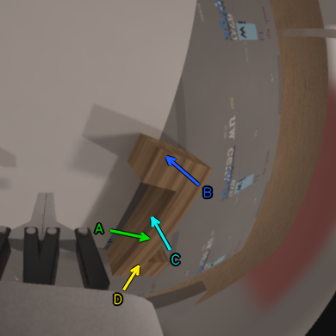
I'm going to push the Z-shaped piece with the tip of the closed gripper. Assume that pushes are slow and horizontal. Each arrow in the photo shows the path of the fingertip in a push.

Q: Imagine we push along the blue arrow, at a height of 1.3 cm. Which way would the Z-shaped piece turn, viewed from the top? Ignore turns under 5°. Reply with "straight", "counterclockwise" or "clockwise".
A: counterclockwise
